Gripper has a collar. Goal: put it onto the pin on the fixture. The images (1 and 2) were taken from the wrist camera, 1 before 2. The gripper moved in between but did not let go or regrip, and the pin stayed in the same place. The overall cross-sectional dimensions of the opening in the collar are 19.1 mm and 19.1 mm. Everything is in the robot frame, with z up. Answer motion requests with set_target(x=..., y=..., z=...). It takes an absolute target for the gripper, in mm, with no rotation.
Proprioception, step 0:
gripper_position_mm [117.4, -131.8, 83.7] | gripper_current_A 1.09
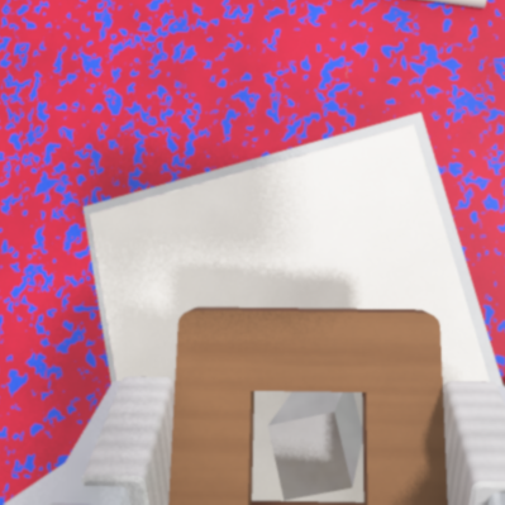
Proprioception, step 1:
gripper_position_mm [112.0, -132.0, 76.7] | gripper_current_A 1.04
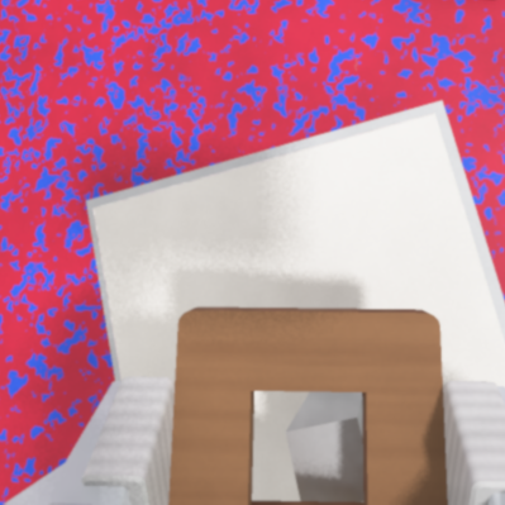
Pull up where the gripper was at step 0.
[117.4, -131.8, 83.7]
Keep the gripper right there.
set_target(x=112.0, y=-132.0, z=76.7)
